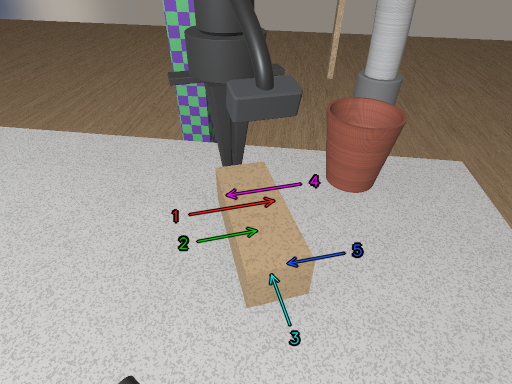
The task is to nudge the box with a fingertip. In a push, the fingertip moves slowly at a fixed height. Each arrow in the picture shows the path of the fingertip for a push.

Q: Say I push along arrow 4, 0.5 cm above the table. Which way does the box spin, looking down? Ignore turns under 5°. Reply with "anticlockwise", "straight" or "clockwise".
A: anticlockwise

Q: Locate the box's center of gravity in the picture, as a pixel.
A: (256, 223)
